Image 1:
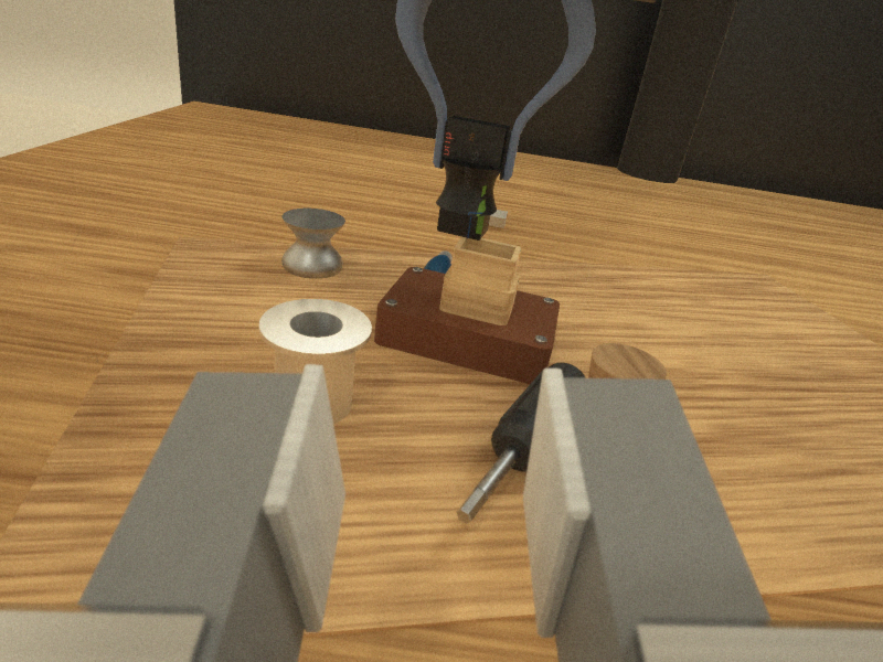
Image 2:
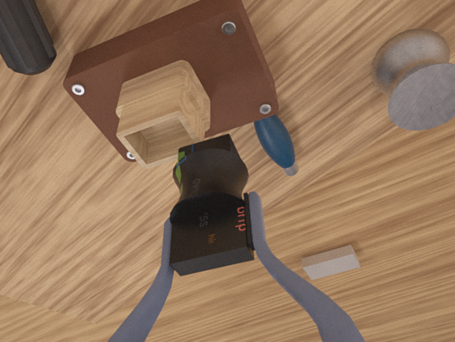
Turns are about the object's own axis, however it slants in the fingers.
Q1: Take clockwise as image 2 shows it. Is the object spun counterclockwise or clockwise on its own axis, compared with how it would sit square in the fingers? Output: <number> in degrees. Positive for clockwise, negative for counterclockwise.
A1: 4

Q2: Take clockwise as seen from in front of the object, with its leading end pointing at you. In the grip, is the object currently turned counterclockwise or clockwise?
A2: Counterclockwise
